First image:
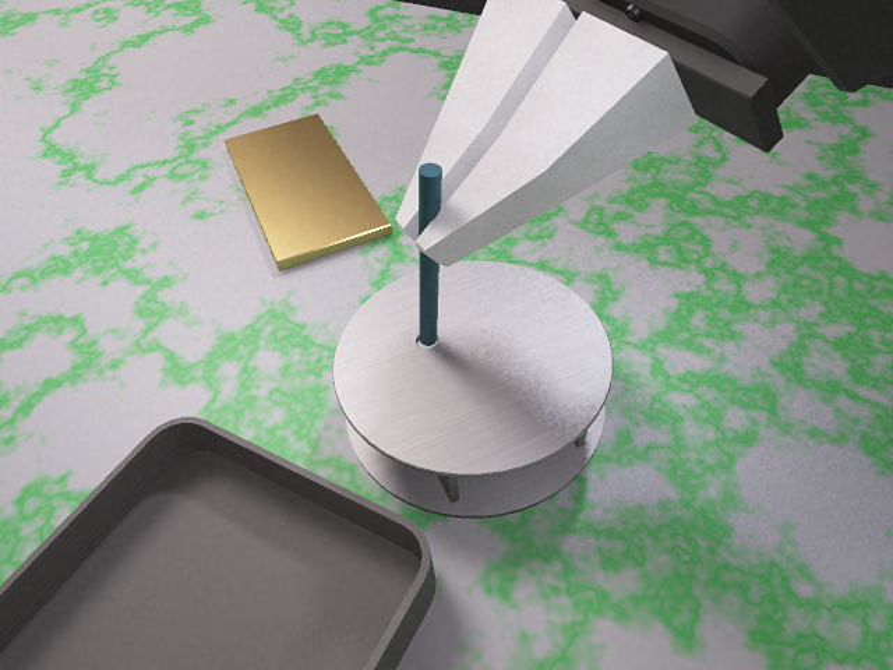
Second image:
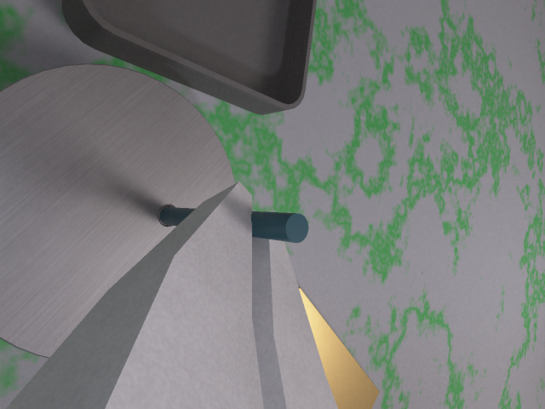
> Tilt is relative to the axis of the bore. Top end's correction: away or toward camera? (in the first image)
away
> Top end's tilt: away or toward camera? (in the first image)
toward
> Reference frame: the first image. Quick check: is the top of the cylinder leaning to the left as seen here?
No.
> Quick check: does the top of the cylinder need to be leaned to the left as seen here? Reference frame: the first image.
Yes.
